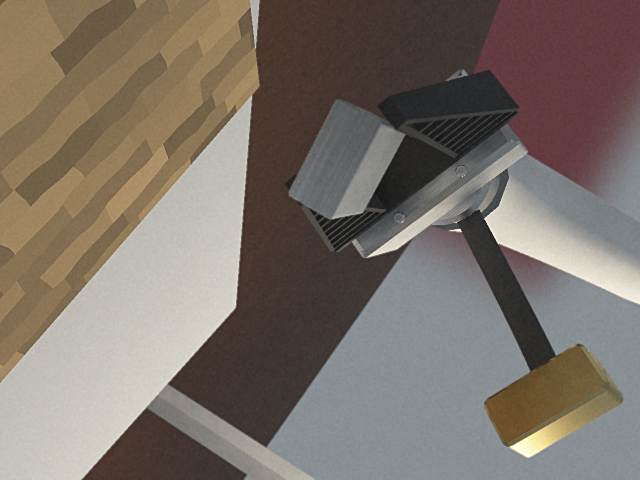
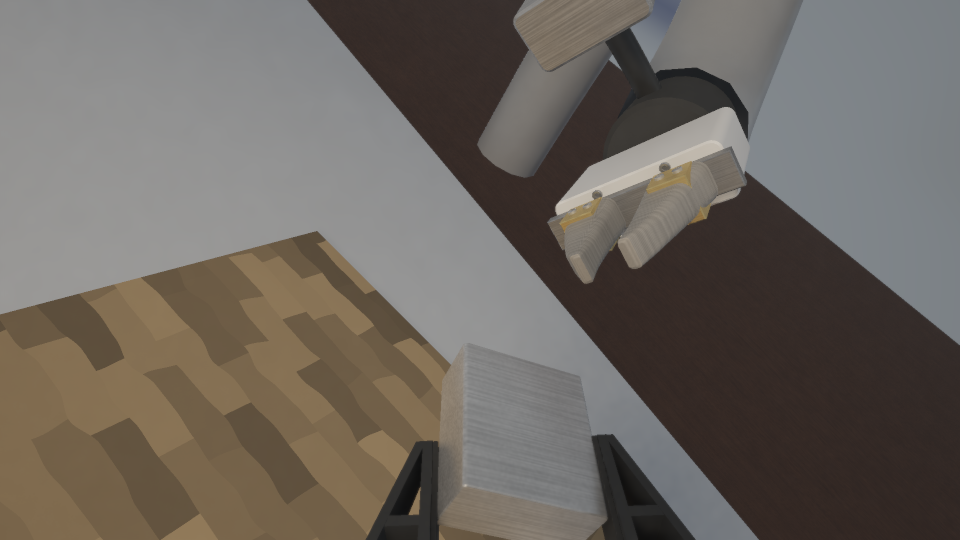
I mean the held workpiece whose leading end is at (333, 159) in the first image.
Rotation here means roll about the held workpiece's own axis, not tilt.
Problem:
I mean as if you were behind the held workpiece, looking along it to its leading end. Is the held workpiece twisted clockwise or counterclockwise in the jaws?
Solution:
clockwise
